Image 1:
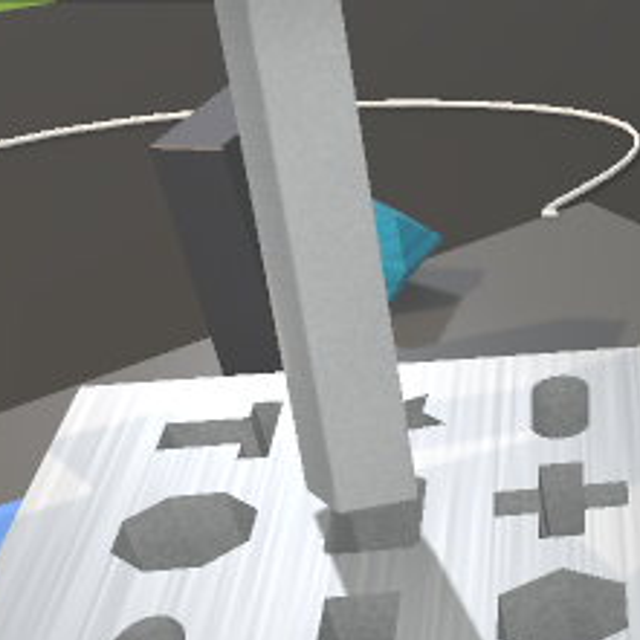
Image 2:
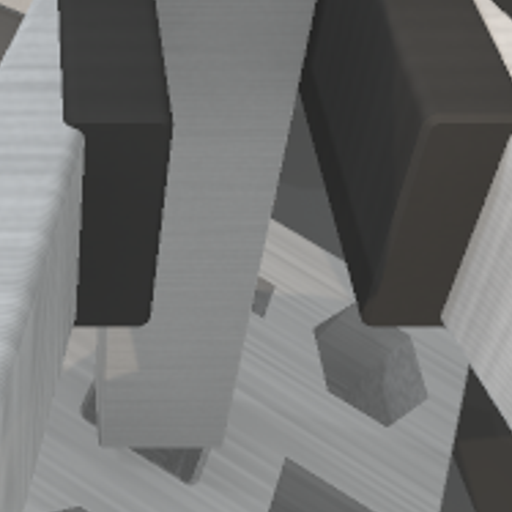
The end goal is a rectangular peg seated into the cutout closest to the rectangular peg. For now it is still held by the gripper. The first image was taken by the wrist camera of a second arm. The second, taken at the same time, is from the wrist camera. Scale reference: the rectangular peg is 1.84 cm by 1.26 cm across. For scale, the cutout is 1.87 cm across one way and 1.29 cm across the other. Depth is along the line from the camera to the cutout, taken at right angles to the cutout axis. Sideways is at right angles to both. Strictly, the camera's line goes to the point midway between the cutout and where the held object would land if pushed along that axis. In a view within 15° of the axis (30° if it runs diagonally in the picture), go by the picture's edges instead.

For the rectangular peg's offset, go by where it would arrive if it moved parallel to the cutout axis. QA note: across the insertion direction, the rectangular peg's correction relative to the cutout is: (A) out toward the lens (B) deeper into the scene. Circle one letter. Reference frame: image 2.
B
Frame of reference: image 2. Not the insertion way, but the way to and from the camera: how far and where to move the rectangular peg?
1.4 mm farther from the camera
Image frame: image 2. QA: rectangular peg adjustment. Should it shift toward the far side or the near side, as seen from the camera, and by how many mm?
Far side, 1.4 mm
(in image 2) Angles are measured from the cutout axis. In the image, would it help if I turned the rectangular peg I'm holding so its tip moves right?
No
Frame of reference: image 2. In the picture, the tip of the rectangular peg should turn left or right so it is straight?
left
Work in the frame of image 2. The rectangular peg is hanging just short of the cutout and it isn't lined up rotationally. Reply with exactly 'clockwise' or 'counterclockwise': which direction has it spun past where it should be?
counterclockwise
